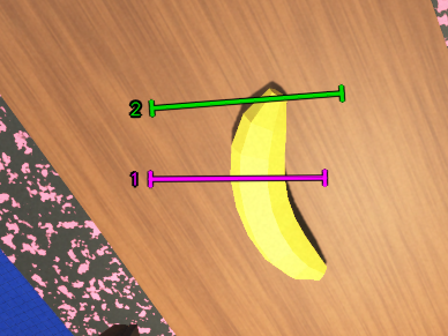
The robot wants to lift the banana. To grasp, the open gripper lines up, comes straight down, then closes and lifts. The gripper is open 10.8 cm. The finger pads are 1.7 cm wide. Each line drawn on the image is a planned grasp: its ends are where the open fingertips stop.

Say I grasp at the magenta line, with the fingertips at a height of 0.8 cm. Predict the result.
It's held firmly, and lifts cleanly.
